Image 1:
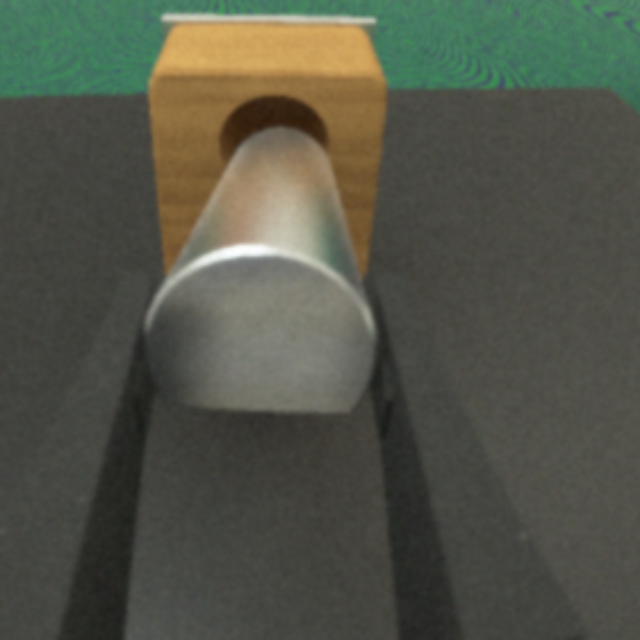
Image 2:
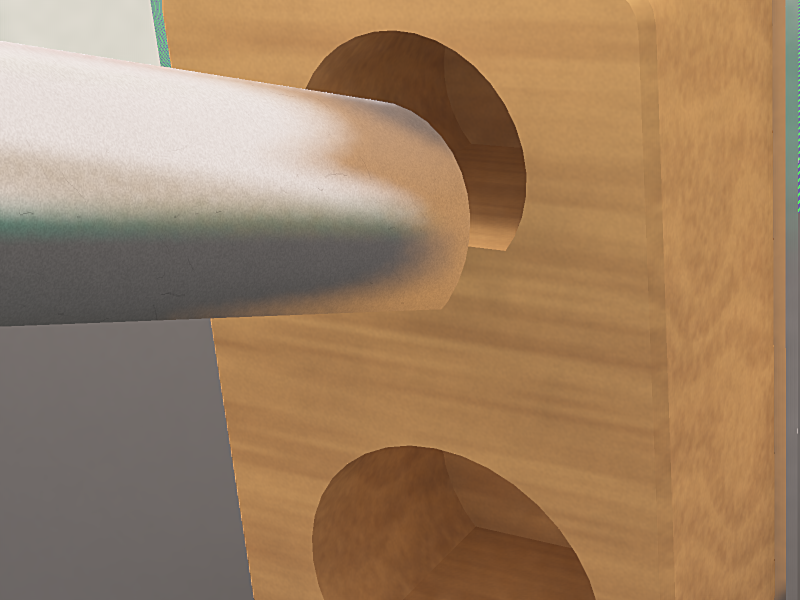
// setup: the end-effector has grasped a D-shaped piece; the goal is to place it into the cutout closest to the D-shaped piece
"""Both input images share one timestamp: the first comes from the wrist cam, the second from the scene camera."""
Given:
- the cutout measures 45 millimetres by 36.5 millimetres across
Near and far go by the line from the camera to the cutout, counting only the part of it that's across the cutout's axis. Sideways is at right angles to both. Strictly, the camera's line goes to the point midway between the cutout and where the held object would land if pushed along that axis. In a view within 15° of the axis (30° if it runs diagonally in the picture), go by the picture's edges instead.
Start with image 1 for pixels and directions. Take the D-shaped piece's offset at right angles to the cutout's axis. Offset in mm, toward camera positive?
-4.8 mm
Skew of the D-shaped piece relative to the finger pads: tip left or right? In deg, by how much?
Right, 3°
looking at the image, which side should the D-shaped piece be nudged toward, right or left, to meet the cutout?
left
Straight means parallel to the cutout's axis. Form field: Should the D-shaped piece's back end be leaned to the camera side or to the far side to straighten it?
The back end should be leaned 21° to the far side.
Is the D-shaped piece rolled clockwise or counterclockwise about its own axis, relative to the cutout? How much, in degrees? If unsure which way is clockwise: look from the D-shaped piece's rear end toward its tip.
0°
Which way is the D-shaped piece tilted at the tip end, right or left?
Right
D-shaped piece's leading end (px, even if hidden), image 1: [280, 177]
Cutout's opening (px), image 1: [274, 144]
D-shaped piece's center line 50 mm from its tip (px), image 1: [276, 210]
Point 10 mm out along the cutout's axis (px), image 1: [274, 156]
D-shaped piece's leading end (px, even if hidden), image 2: [366, 225]
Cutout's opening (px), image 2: [407, 162]
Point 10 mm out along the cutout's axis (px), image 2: [375, 180]
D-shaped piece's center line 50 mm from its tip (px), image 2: [150, 216]
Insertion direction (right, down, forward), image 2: [0.52, -0.37, 0.77]
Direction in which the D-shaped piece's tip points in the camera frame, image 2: [0.56, -0.02, 0.83]
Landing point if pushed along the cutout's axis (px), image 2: [422, 190]
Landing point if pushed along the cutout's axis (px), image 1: [280, 154]
